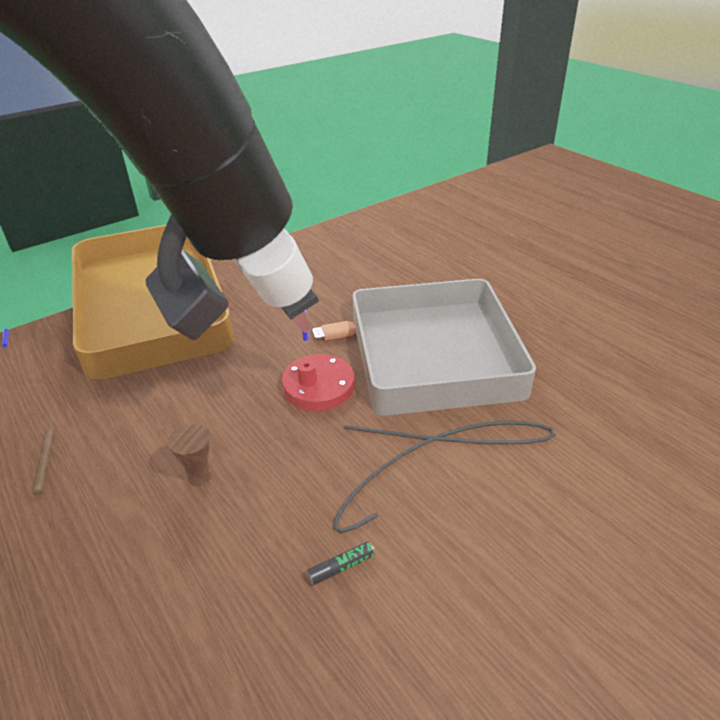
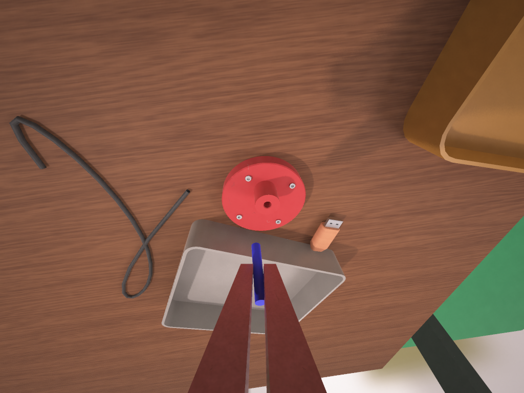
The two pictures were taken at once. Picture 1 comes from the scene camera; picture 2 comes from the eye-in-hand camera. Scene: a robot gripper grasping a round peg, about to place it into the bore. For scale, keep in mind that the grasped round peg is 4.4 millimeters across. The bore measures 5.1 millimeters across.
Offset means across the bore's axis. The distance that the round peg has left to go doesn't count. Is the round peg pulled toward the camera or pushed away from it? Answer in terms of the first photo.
pulled
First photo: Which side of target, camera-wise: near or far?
Near.
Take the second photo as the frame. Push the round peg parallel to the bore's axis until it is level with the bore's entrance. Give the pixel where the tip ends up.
(252, 202)
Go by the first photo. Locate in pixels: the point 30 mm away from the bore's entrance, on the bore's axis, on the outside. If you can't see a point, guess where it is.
(303, 336)
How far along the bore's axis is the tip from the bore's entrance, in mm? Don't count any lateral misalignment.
34.7 mm
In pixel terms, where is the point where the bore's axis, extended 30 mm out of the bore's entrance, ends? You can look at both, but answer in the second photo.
(274, 240)
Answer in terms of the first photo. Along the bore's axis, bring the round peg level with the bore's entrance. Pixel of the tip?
(308, 372)
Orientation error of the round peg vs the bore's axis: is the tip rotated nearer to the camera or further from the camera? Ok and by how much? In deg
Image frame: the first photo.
Hard to tell from this view: probably between 11 deg nearer and 17 deg further. I'd look again from closer, or from another side.
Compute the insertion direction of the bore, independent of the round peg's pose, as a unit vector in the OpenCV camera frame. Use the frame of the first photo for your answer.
[0.02, 0.79, 0.61]
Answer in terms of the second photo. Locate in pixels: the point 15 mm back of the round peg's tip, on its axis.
(258, 272)
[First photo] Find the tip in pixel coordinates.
(305, 339)
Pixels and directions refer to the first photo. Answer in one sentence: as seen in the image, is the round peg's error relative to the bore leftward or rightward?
Its error is rightward.
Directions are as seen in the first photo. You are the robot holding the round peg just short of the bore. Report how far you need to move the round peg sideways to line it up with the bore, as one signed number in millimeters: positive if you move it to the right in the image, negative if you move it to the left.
-1.7 mm
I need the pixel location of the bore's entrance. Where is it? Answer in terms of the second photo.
(267, 205)
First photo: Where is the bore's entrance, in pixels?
(306, 365)
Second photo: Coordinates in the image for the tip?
(255, 245)
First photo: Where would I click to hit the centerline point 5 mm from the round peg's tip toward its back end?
(305, 334)
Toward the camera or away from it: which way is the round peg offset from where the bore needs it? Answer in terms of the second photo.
Toward
